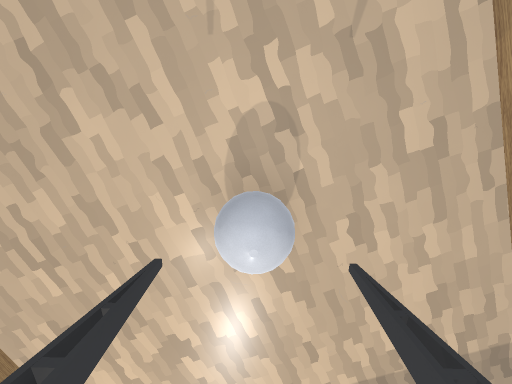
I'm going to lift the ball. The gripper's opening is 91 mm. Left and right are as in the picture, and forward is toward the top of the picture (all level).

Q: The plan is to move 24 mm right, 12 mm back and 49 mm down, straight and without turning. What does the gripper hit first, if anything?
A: The ball
